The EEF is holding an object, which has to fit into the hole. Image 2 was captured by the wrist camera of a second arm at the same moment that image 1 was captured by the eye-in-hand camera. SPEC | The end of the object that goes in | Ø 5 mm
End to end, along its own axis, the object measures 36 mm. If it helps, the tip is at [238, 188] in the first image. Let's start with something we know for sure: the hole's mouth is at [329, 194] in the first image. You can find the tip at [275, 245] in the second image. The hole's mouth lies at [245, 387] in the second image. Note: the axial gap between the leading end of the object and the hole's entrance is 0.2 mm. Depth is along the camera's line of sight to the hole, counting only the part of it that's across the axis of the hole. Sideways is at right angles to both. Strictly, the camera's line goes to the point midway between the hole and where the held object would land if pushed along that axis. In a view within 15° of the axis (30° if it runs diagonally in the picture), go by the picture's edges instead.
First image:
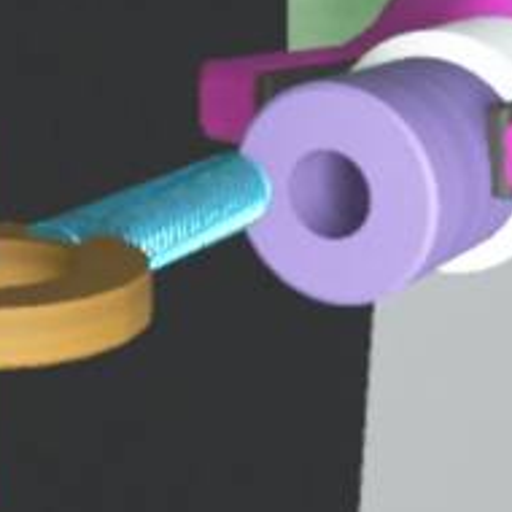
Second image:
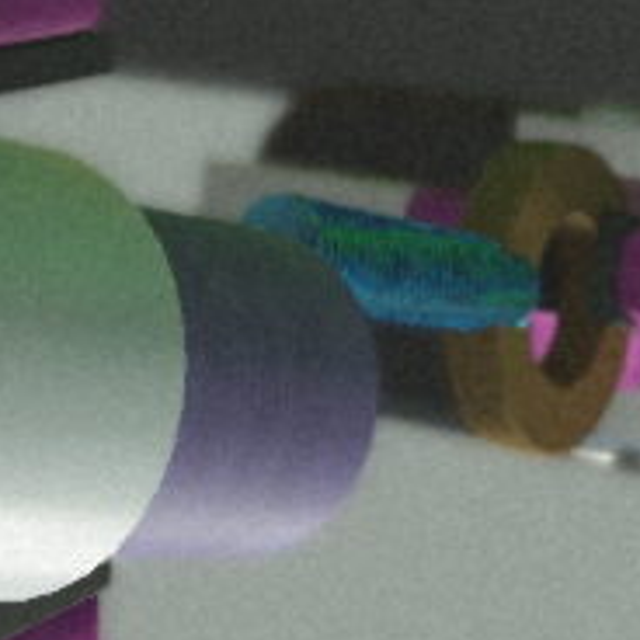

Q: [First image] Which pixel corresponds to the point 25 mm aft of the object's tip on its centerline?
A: [16, 280]
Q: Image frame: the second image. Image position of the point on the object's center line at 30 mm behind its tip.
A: [569, 300]
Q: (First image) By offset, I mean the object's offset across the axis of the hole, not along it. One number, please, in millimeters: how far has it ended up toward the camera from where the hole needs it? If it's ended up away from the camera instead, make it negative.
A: -6.0 mm
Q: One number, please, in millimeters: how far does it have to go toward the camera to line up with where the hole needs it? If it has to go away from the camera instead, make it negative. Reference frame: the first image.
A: +6.0 mm
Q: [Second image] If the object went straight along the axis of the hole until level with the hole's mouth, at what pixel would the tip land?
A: [272, 245]
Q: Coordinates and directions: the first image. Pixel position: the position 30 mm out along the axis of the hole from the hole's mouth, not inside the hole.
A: [62, 299]
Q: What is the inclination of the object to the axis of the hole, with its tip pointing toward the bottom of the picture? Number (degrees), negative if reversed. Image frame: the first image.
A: -1
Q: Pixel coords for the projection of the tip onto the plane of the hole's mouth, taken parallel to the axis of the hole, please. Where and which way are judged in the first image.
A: [240, 188]
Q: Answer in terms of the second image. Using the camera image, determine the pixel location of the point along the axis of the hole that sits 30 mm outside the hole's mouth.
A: [535, 413]
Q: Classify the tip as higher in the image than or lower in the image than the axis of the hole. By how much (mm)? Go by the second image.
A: higher, 6.4 mm
